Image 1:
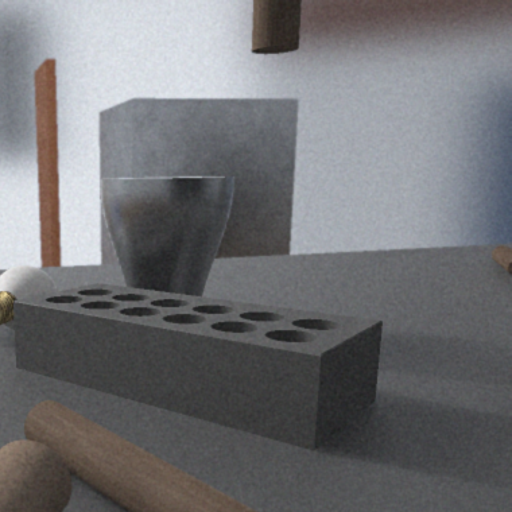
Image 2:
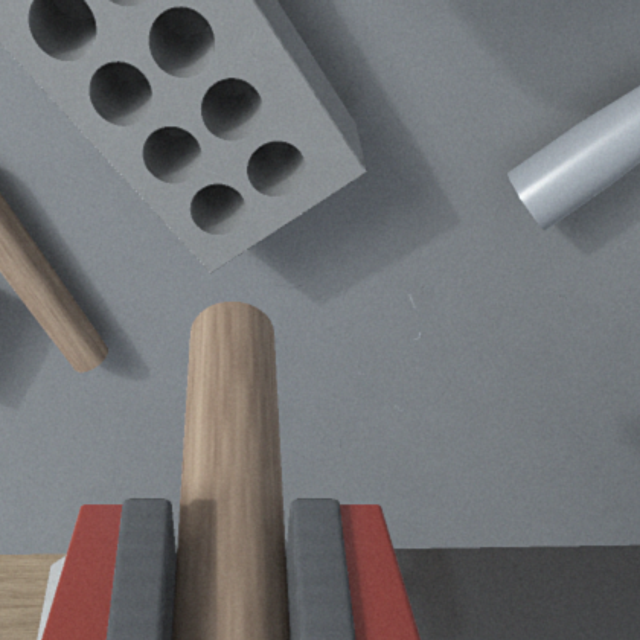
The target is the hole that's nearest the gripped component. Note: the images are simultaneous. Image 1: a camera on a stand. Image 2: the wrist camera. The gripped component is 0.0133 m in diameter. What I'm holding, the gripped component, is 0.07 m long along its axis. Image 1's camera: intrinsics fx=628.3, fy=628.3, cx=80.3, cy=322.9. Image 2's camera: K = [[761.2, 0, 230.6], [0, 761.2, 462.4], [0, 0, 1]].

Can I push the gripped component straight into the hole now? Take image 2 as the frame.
Yes. It's lined up and straight, so guide it straight in.
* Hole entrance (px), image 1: (261, 316)
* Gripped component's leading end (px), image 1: (275, 50)
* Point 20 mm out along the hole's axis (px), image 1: (264, 254)
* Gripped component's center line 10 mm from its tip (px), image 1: (276, 12)
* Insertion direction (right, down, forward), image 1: [0.02, 0.97, 0.23]
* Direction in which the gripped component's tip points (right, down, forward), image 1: [0.02, 0.97, 0.23]
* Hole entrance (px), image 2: (231, 110)
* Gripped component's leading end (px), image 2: (232, 335)
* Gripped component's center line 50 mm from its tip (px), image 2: (231, 615)
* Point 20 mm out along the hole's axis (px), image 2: (232, 152)
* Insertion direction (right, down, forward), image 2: [0.00, -0.75, 0.66]
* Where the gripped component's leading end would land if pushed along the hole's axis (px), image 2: (232, 111)
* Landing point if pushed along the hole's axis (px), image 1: (262, 316)
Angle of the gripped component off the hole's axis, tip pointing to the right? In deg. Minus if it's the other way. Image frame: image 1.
0
